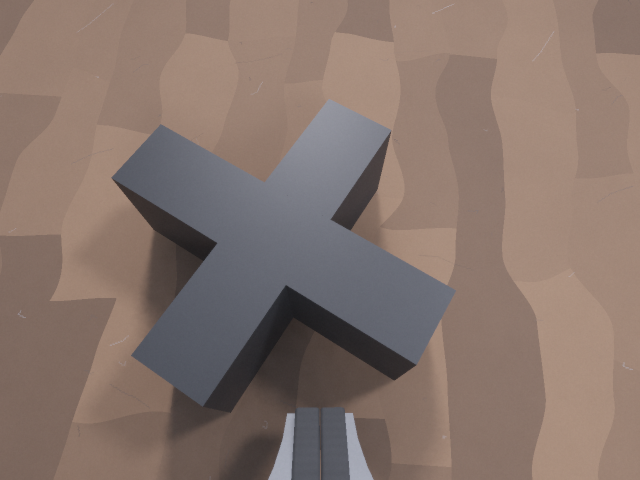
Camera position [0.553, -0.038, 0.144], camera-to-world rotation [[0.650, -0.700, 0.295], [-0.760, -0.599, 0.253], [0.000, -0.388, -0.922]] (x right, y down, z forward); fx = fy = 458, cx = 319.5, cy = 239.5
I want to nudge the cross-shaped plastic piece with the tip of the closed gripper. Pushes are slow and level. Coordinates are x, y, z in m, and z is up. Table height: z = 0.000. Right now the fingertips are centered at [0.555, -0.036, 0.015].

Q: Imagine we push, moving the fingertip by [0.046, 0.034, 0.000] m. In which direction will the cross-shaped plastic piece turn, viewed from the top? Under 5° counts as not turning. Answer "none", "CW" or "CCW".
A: CCW
